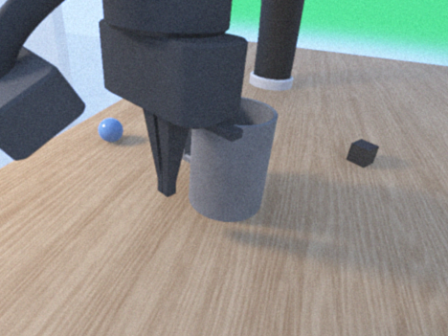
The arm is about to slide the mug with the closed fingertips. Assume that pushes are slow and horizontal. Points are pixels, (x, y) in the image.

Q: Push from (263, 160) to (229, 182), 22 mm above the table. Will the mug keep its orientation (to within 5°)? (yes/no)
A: no
